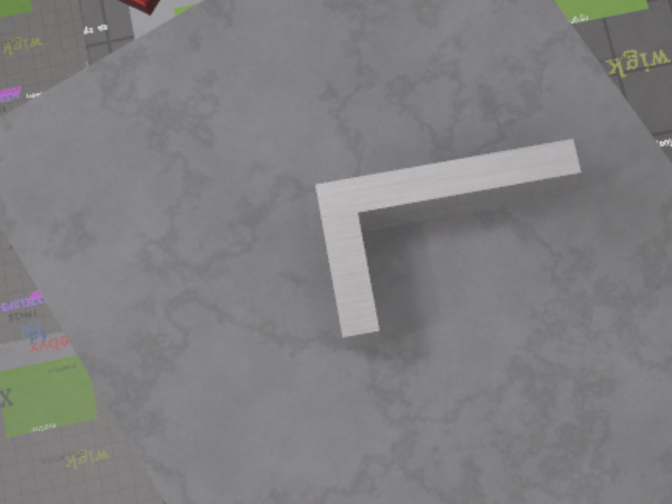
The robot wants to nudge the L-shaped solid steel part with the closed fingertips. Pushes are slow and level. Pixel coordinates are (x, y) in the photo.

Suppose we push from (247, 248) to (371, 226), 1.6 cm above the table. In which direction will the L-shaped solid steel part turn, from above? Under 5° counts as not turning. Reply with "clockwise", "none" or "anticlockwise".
none
